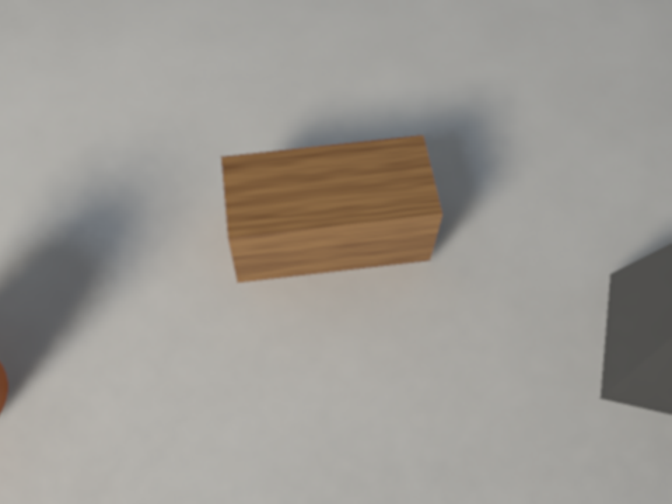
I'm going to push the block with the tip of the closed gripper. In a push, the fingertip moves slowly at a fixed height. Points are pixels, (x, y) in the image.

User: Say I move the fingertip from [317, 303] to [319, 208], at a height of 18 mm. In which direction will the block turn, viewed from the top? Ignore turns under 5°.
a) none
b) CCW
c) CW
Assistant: c
